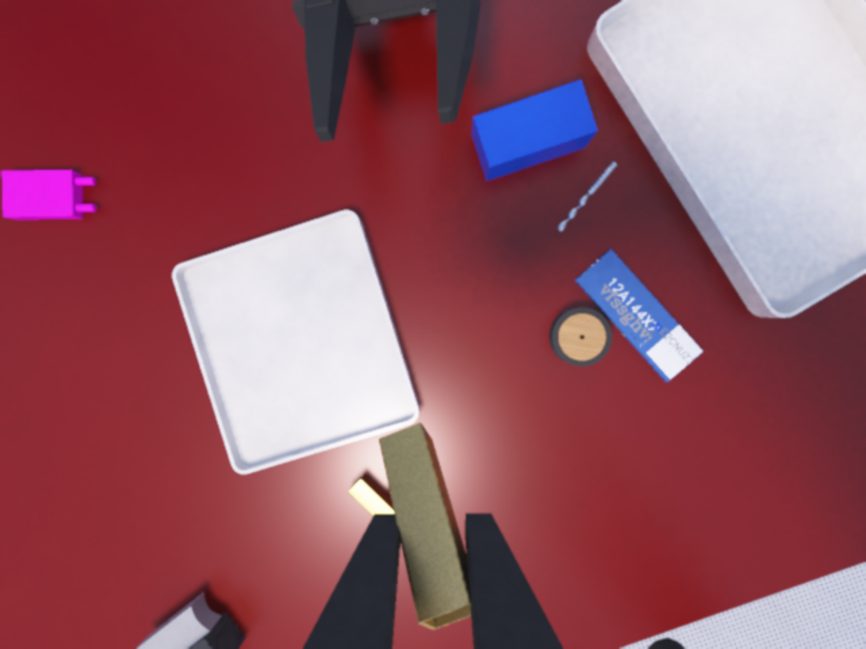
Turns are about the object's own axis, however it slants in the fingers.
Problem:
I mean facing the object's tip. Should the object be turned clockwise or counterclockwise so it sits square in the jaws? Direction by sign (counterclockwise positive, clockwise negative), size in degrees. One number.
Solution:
16
